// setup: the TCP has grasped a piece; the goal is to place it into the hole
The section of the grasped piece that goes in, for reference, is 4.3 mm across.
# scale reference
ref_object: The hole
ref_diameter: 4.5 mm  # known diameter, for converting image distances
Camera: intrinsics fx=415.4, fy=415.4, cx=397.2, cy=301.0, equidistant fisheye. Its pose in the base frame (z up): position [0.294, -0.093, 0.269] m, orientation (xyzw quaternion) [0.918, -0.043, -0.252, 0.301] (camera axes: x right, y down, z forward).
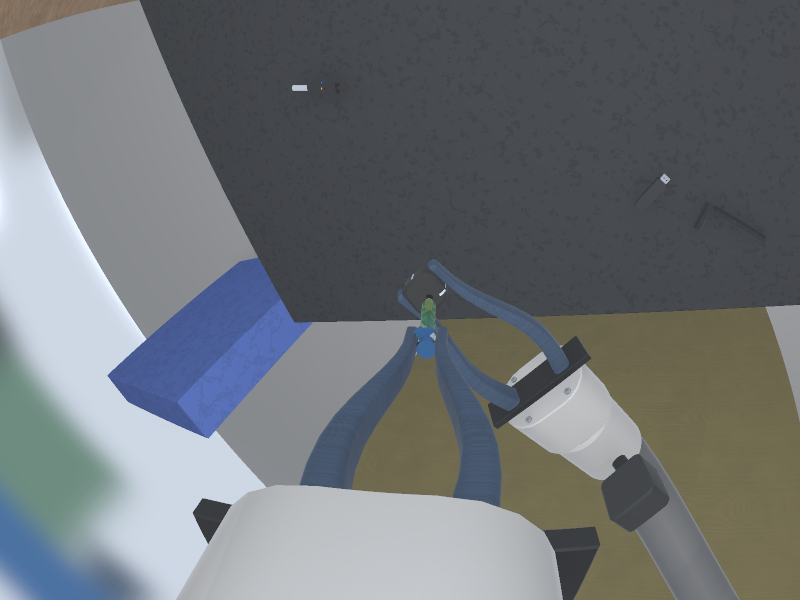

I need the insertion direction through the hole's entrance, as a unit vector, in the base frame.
[-0.38, -0.24, -0.89]

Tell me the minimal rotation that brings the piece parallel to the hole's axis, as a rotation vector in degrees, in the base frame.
[-1, -1, 1]

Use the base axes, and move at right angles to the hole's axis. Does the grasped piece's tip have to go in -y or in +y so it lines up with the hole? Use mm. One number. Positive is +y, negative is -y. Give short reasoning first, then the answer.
Move right ≈ -0.1 mm, along [0.91, -0.29, -0.31]
Move away from the camera ≈ -1.0 mm, along [-0.19, -0.93, 0.33]
y: -0.1 × -0.29 + -1.0 × -0.93 = 1.0 mm
=> 1.0

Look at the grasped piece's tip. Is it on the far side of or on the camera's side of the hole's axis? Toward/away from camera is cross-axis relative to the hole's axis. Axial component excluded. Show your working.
Tip at [429, 301], hole at [429, 298]
Gap along the axis ≈ 2.9 mm
Pushed straight in, it lands at [429, 299]
Its miss has a component of 1.7 px away from the camera
Scale that way ≈ 1.68 px/mm
Offset = 1.7 / 1.68 = 1.0 mm
=> far side

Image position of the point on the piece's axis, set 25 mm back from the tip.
[428, 320]

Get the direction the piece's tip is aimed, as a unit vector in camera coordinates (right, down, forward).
[0.09, -0.37, 0.93]

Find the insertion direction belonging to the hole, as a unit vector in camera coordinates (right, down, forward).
[0.11, -0.35, 0.93]

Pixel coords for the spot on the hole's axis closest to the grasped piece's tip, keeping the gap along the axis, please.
[429, 299]

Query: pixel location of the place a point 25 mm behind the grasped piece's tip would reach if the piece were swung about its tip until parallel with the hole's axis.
[426, 318]

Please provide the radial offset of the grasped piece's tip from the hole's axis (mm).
1.0
